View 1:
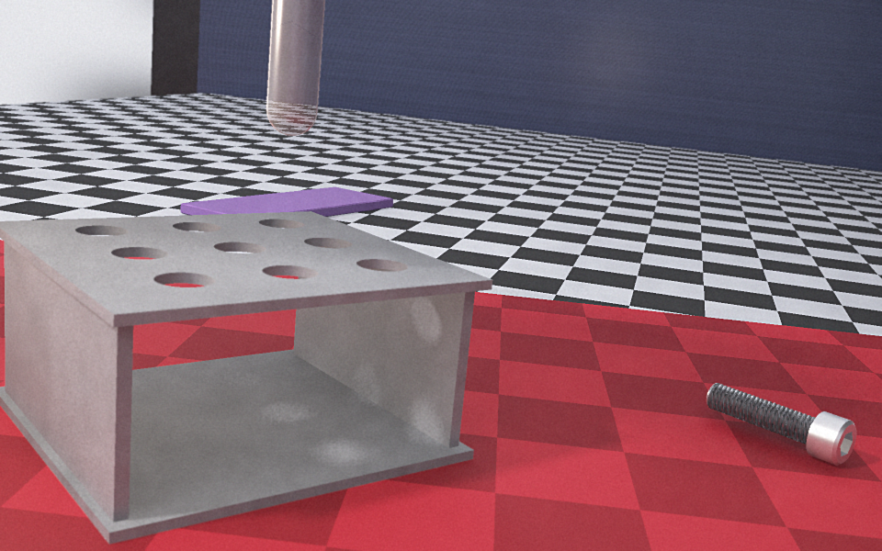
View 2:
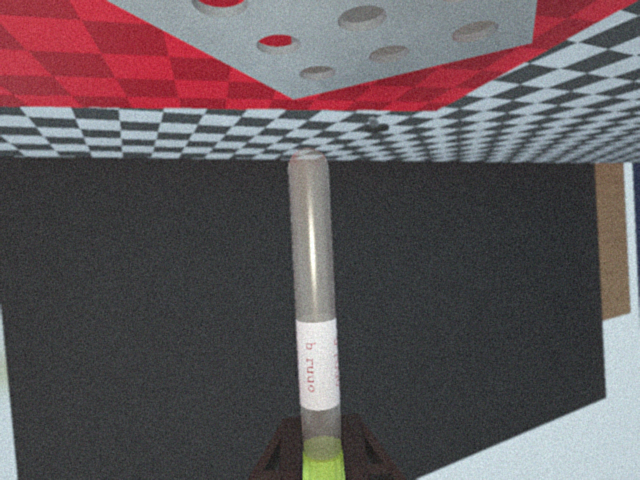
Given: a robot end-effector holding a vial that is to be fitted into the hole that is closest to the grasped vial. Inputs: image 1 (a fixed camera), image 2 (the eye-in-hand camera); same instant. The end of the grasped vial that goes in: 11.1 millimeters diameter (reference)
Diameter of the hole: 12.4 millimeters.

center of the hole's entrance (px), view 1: (290, 271)
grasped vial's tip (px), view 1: (290, 135)
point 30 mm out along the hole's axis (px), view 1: (298, 136)
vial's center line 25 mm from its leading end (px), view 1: (297, 18)
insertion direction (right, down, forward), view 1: [-0.10, 0.97, 0.23]
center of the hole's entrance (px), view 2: (278, 45)
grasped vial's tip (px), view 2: (307, 148)
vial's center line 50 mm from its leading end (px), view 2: (316, 326)
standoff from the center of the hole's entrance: 29.5 mm
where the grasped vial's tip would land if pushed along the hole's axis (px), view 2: (299, 41)
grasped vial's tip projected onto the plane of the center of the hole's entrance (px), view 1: (282, 265)

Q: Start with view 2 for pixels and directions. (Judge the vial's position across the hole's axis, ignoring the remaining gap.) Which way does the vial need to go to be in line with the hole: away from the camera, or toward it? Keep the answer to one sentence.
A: It needs to go away from the camera.

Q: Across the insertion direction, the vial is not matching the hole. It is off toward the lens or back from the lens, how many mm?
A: Toward the lens, 1.6 mm.

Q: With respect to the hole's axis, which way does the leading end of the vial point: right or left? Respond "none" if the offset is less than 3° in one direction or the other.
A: none

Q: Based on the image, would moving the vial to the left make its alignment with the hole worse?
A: No

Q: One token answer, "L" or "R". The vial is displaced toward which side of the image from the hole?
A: R

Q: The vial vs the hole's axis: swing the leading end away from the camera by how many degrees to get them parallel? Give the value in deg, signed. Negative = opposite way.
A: 0

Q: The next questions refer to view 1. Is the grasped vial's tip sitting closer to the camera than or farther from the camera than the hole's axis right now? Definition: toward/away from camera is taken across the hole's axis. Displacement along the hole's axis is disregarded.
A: farther
